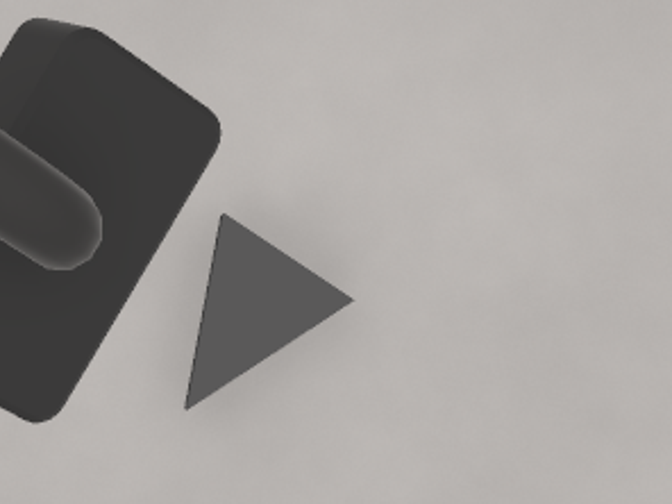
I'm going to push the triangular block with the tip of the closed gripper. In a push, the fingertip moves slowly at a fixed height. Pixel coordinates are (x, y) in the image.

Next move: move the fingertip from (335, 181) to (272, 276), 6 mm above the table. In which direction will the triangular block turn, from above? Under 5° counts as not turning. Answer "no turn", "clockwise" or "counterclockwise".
no turn
